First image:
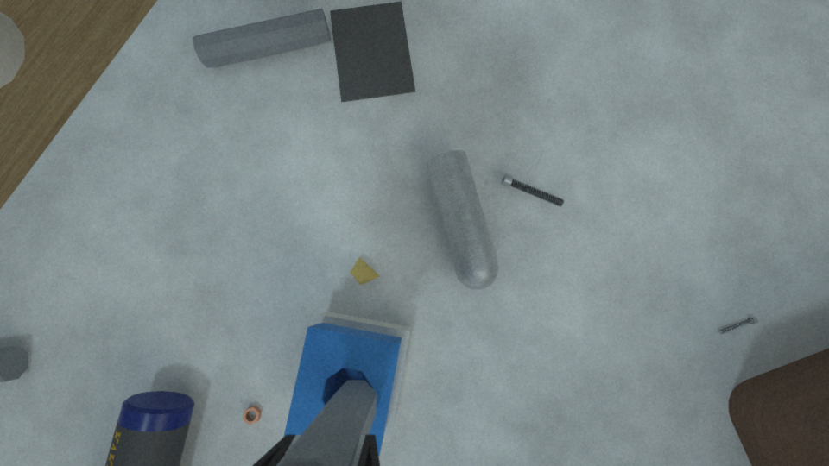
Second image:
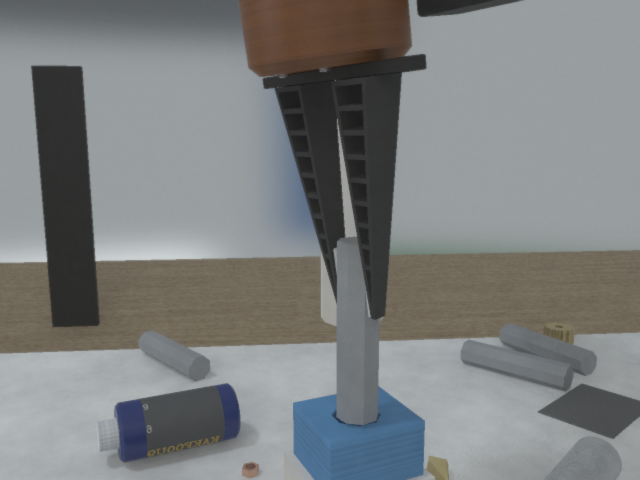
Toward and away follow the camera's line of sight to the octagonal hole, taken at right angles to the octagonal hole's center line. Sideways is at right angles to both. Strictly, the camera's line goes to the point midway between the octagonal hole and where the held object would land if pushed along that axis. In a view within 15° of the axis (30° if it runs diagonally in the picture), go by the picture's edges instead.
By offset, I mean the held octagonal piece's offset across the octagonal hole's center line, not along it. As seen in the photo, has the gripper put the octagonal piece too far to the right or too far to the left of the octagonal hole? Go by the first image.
It has put it too far to the right.

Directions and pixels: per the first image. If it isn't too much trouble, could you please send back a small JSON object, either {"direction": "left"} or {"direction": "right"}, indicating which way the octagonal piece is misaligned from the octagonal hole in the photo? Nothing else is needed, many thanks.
{"direction": "right"}

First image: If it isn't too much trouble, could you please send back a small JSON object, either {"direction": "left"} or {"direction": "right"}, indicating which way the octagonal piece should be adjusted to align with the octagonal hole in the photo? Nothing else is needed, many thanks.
{"direction": "left"}
